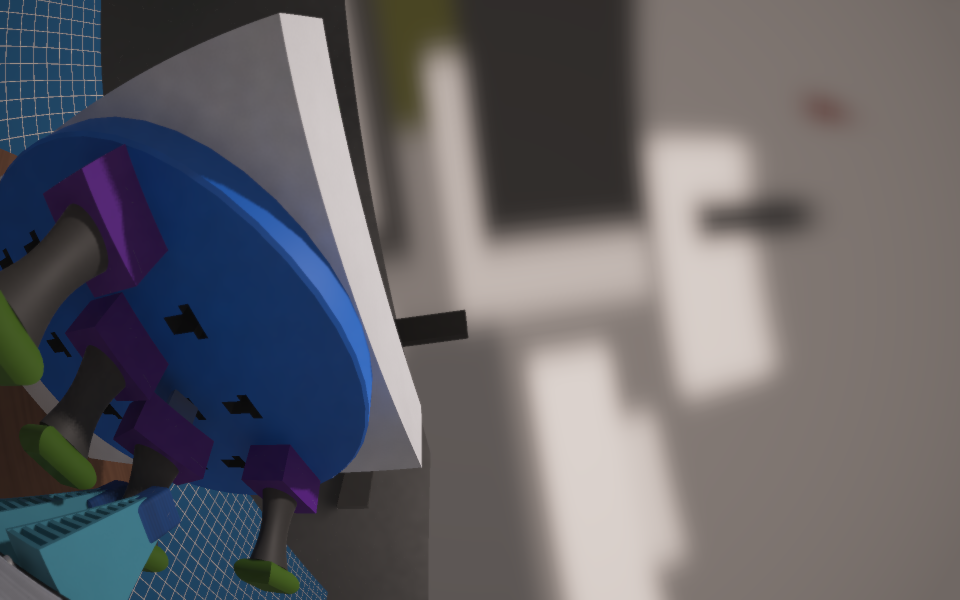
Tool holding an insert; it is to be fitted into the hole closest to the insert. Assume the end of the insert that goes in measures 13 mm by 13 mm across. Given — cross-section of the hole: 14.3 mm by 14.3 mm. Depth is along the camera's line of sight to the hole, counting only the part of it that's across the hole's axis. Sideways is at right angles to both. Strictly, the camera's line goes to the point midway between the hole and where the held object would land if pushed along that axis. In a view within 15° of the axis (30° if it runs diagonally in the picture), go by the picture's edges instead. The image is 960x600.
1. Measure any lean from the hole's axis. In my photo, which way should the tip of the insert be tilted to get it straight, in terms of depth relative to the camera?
Toward the camera
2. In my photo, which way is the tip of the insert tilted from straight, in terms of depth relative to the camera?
Away from the camera
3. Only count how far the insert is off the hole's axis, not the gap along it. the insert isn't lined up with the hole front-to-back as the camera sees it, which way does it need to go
back, away from the camera
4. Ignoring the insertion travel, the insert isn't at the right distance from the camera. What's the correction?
Move it farther from the camera.
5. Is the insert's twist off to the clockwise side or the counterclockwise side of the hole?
counterclockwise
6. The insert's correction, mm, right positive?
3.8 mm
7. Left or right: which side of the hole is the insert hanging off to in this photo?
left
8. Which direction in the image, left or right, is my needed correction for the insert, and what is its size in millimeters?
Right, 3.8 mm
